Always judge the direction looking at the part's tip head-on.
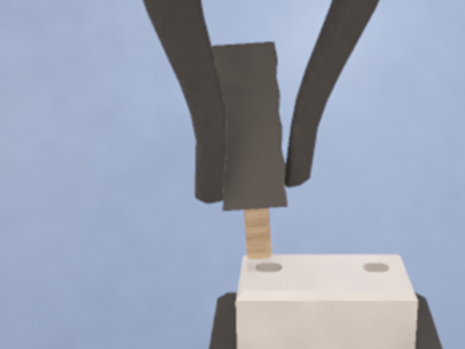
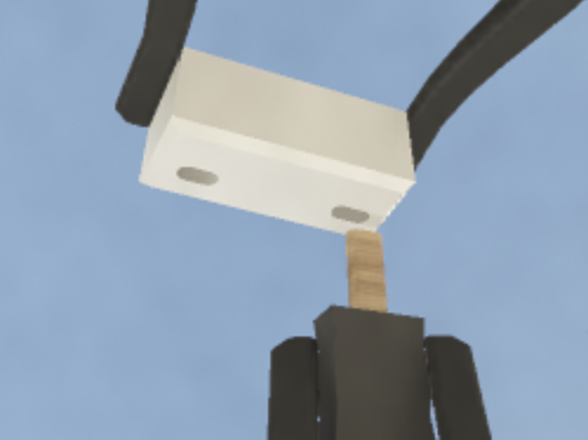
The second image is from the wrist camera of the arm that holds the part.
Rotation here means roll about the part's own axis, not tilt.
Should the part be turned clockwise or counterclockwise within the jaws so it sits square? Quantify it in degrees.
clockwise, 23°
